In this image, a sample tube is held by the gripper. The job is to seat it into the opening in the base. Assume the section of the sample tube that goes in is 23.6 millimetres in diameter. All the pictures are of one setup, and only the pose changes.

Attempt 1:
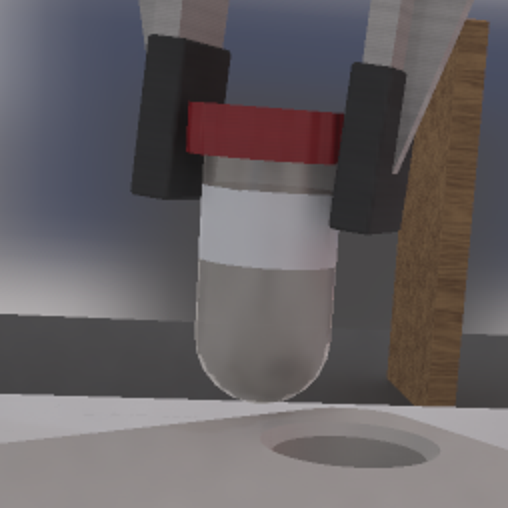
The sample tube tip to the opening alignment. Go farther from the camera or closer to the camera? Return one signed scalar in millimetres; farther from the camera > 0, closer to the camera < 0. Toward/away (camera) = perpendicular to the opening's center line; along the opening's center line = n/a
-20.8
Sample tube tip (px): x=259, y=401

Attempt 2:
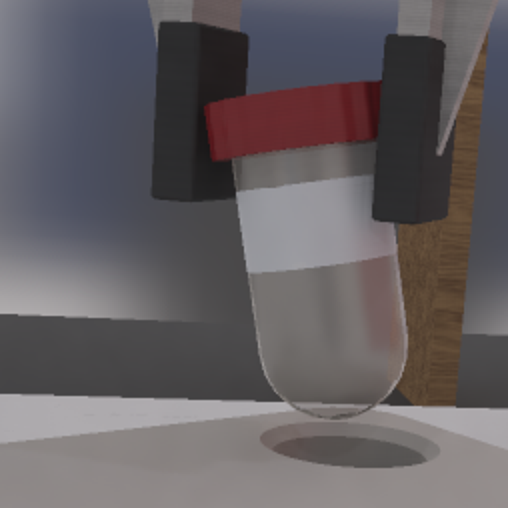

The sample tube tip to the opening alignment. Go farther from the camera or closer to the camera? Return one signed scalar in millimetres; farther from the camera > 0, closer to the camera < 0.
1.7
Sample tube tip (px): x=343, y=416

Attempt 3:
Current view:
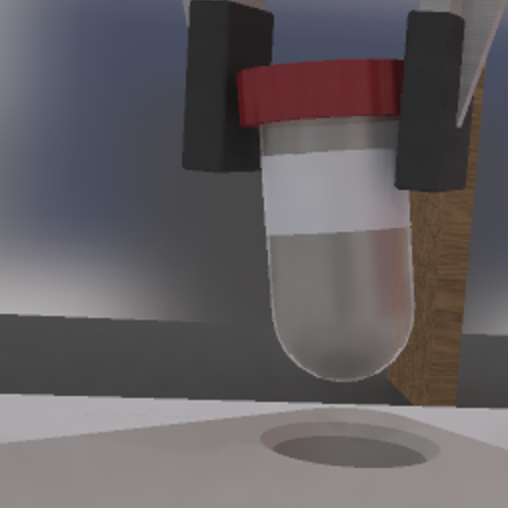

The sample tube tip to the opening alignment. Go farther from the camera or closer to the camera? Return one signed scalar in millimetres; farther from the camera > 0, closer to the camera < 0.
-8.5
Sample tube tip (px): x=347, y=379

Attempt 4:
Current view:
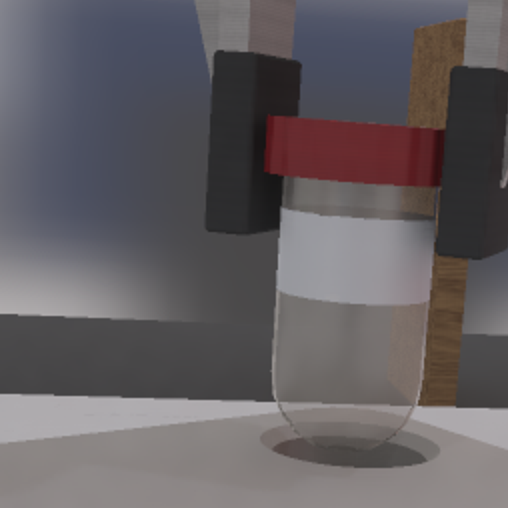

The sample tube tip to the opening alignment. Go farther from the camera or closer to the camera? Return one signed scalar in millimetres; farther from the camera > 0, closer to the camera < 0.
4.5
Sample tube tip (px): x=341, y=448

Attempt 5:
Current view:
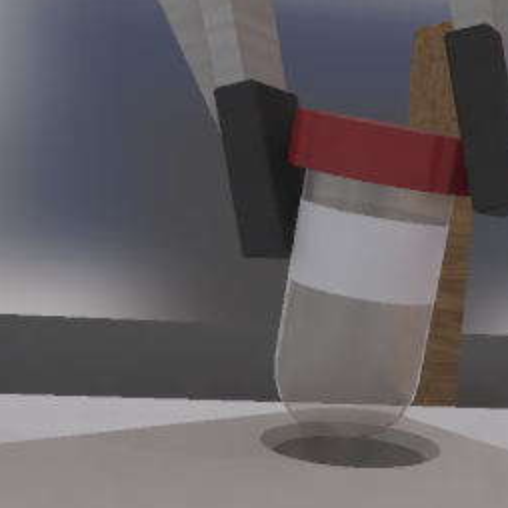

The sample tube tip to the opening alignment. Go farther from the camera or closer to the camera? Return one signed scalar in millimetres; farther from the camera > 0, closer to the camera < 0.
-2.4
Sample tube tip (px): x=335, y=436

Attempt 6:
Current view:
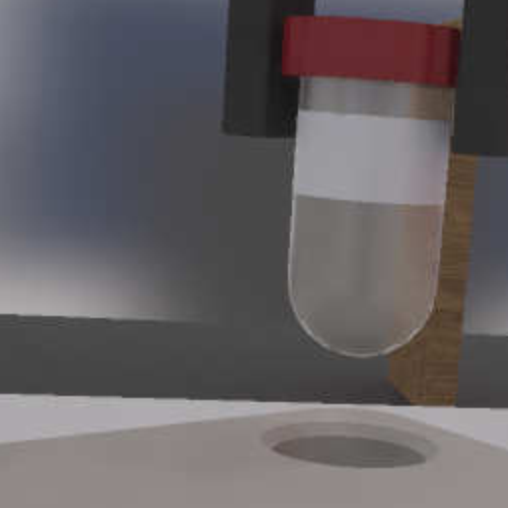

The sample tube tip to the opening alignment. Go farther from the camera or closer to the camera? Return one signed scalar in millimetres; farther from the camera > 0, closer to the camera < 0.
0.0
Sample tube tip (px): x=357, y=354

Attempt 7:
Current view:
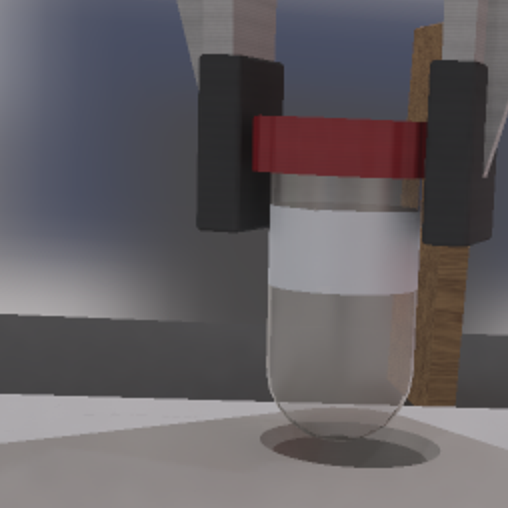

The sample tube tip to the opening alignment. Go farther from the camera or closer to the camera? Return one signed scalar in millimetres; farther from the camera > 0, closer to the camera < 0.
-0.9
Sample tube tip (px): x=337, y=438
